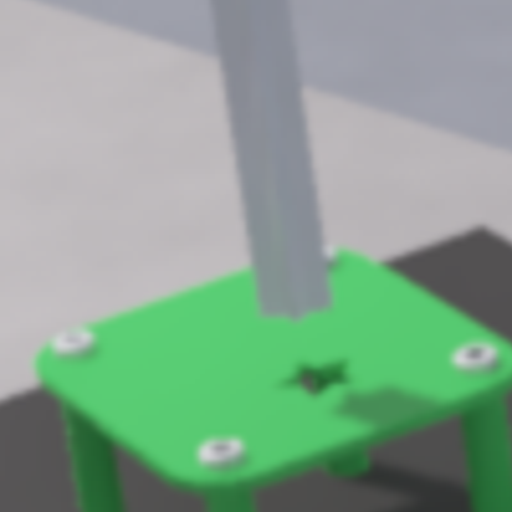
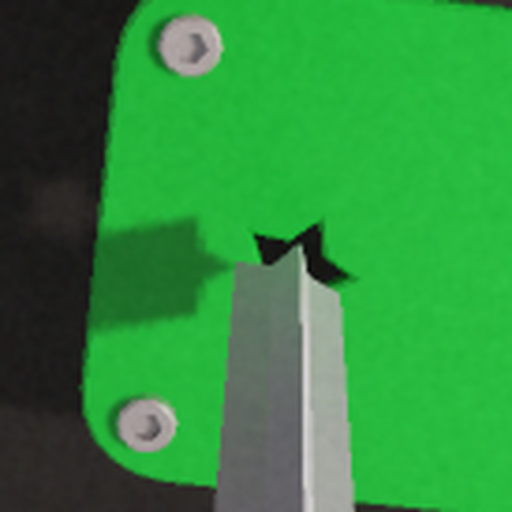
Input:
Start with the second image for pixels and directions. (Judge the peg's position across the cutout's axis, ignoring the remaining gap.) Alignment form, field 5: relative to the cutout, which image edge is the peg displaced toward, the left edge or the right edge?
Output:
Left edge

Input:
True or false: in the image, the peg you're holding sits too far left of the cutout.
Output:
True

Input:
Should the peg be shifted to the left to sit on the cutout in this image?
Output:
No

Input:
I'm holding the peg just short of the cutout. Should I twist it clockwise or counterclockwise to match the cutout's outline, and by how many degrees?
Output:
Clockwise, 7 degrees.

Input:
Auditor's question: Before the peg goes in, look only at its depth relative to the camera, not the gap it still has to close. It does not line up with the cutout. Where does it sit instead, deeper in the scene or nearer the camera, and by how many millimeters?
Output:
Nearer the camera, 2 mm
